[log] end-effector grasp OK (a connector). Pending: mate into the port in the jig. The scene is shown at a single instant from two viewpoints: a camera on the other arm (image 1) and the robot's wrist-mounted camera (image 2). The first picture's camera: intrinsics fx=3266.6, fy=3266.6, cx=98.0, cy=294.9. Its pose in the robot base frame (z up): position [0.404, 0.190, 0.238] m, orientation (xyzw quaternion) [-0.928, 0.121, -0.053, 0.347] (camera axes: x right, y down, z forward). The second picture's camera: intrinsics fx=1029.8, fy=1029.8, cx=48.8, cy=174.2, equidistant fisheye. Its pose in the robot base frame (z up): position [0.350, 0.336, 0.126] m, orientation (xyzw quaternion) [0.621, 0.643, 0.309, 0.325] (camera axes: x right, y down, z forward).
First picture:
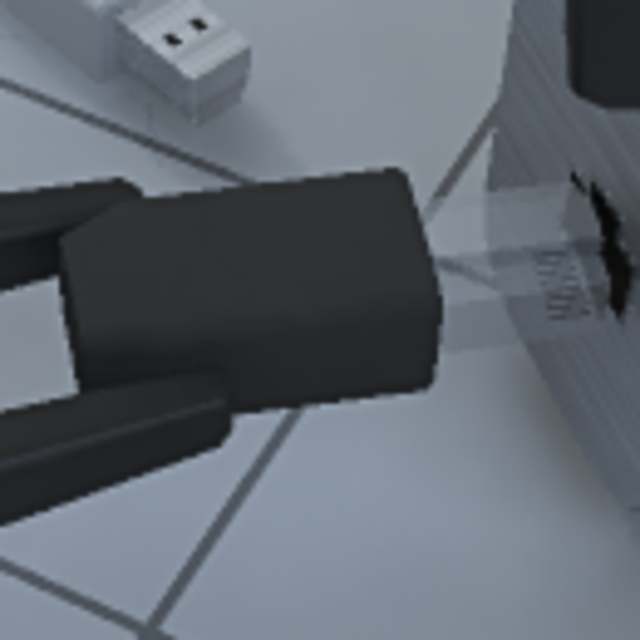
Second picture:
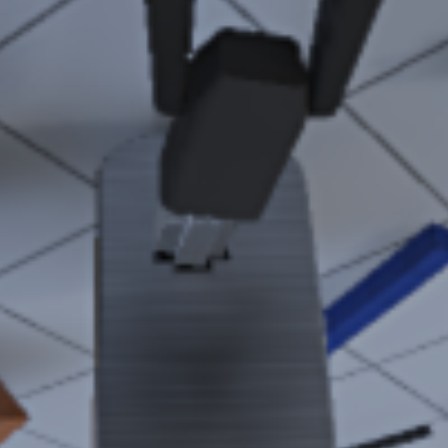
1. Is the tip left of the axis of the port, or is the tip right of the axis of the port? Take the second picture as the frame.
left
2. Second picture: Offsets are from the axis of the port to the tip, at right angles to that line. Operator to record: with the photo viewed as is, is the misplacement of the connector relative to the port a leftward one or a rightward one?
Leftward
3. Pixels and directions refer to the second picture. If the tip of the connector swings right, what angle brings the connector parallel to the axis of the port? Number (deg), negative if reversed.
10
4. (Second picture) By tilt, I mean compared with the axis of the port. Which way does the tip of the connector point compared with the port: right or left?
Left
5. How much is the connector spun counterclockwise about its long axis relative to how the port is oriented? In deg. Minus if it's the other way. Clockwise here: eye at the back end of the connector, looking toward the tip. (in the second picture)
-1
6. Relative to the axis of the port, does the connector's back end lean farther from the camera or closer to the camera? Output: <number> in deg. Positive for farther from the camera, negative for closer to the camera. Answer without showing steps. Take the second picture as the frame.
3
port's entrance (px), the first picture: (597, 246)
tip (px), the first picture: (590, 256)
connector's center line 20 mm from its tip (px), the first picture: (361, 285)
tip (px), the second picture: (187, 239)
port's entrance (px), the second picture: (193, 241)
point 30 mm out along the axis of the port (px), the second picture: (206, 131)
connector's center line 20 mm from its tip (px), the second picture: (217, 167)
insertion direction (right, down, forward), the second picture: [0.05, 0.60, 0.80]
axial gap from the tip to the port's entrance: 1.2 mm
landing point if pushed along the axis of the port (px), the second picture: (187, 242)
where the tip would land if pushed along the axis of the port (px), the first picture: (602, 253)
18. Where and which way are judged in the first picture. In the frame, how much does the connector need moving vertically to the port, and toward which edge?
0.7 mm, toward the top edge
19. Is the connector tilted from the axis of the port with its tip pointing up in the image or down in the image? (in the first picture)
down
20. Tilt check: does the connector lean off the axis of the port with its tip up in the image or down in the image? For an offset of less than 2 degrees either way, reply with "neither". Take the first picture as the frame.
down
